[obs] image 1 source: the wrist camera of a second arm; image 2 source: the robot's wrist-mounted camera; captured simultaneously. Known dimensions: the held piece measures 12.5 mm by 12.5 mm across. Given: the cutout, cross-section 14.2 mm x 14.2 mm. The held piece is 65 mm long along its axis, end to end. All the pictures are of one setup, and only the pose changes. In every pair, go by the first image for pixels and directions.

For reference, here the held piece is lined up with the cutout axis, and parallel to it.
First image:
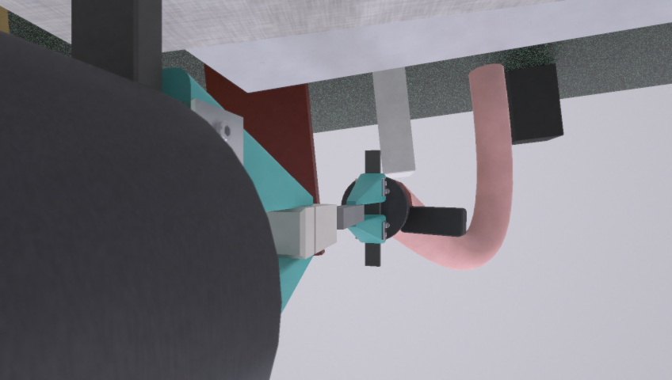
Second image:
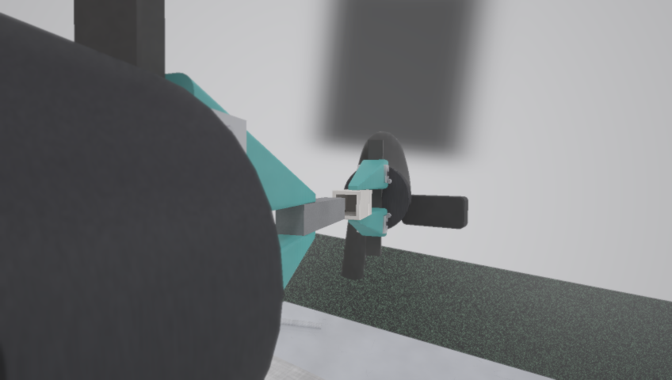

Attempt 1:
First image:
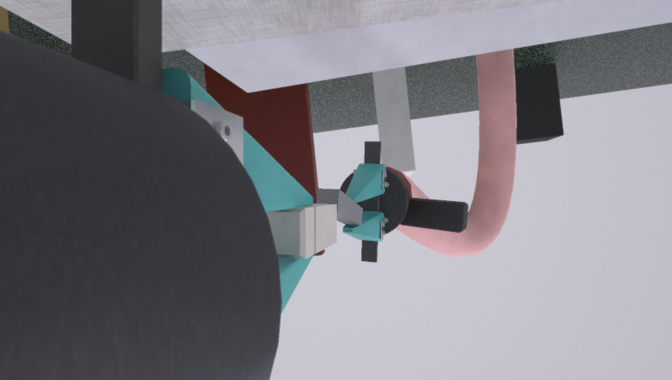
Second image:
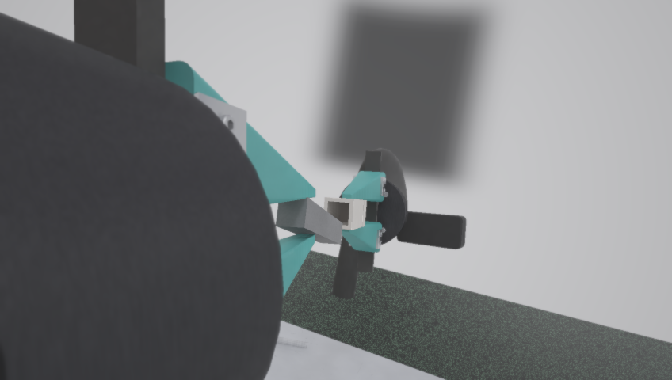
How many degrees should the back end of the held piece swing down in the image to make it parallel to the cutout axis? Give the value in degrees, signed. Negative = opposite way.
-12
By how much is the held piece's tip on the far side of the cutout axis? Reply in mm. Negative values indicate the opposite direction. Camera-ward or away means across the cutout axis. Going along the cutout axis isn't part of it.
-3
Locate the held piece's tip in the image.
[327, 199]
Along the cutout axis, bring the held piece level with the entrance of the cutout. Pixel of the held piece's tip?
[319, 200]
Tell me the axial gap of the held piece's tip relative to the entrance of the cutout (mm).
13
